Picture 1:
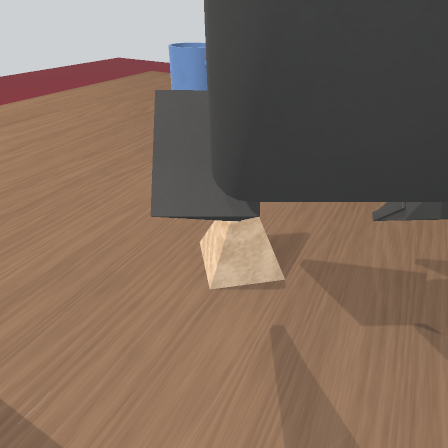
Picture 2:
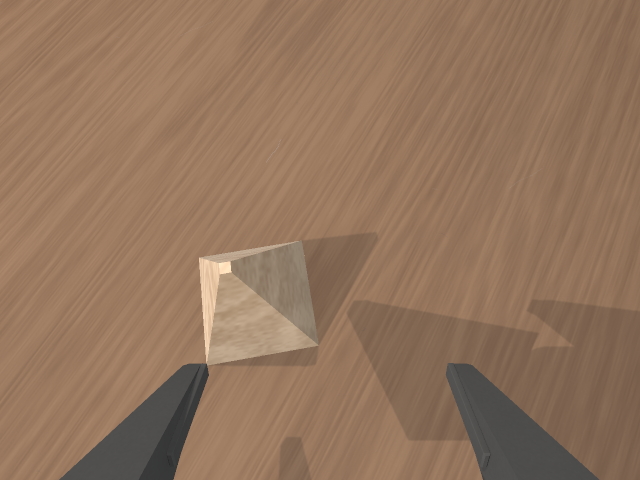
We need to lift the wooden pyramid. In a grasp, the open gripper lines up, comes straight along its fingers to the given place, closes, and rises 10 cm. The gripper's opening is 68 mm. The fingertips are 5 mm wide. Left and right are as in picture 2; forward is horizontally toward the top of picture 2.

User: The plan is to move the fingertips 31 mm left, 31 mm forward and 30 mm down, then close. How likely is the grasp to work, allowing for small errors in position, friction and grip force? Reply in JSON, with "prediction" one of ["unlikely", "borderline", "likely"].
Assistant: {"prediction": "likely"}

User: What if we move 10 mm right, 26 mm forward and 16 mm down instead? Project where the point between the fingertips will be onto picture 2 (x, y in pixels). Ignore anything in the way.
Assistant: (356, 288)

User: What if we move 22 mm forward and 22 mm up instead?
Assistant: (326, 275)

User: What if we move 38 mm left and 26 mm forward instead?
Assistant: (204, 280)
